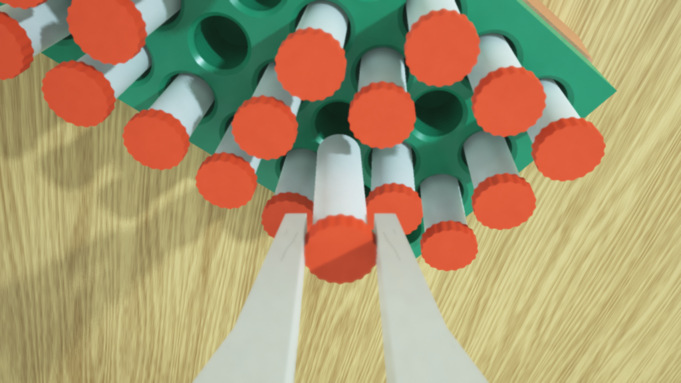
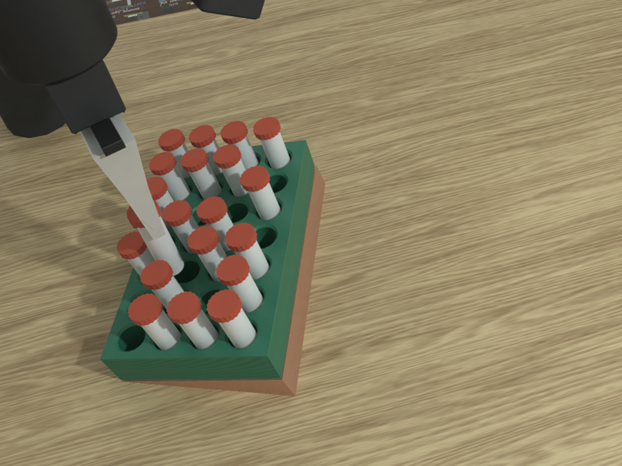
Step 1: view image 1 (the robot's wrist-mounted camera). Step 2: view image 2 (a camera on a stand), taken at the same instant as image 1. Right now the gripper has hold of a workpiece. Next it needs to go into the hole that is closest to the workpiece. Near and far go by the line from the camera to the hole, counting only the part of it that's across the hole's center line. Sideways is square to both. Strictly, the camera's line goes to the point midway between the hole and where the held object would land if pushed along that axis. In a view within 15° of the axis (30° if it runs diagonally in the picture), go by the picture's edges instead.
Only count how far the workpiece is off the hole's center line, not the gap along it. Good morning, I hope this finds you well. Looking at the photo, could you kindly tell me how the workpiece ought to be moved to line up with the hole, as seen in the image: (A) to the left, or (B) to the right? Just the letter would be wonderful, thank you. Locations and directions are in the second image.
B

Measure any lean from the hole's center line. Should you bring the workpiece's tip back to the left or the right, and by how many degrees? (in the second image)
The right, 4°

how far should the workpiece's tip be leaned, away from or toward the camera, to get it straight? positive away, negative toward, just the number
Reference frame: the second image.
-5°

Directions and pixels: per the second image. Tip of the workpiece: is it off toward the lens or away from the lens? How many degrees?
Away from the lens, 5°
